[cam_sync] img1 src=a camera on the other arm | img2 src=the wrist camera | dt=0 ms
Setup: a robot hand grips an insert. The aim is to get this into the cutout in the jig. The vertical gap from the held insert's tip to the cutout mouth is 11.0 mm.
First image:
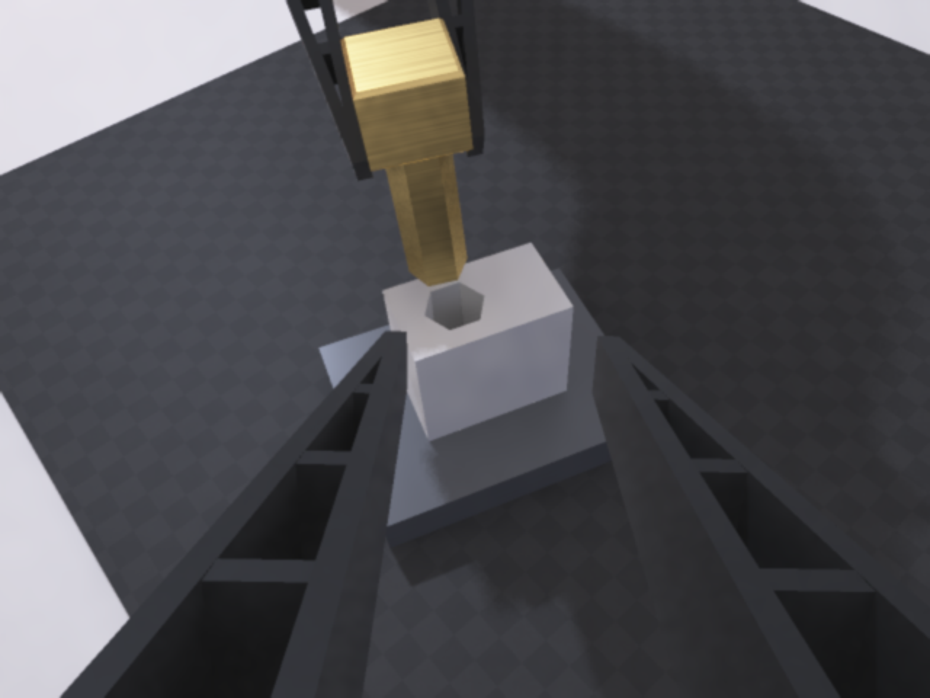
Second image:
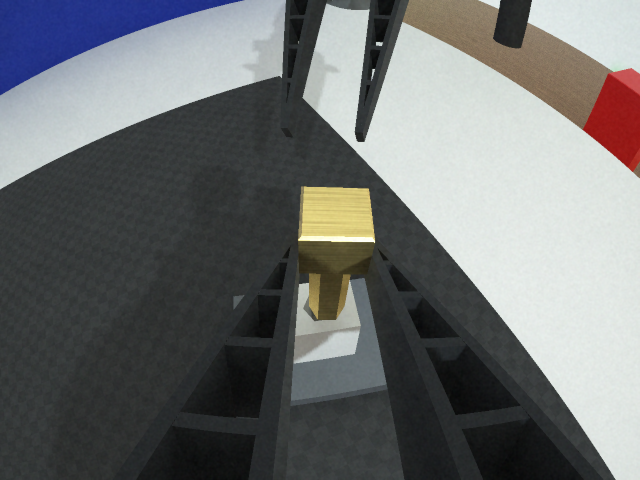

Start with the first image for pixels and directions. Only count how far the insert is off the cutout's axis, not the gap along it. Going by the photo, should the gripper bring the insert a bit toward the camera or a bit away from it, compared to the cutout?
A bit toward the camera, 5.5 mm.

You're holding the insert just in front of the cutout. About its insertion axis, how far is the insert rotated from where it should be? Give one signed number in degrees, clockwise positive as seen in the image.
+9.5°

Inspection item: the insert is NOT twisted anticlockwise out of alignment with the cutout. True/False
True

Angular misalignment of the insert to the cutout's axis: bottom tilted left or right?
right

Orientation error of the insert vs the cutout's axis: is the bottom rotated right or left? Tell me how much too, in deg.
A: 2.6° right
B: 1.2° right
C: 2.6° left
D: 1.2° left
A
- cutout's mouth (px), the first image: (454, 305)
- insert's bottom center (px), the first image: (438, 265)
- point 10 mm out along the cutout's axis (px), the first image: (452, 280)
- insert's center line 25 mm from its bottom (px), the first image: (425, 195)
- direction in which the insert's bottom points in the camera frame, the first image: [0.09, 0.61, 0.79]
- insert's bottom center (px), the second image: (326, 306)
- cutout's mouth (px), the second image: (321, 305)
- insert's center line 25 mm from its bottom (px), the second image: (329, 276)
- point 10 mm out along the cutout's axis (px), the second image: (320, 295)
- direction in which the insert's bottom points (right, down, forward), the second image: [-0.03, 0.62, 0.79]
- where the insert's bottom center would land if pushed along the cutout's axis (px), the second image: (326, 316)
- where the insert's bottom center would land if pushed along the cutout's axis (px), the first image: (441, 292)

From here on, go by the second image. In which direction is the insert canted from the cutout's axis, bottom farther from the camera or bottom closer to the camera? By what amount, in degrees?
0.4° closer

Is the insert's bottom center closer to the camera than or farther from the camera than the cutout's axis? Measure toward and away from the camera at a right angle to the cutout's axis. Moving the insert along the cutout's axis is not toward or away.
closer

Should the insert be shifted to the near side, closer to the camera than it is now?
No
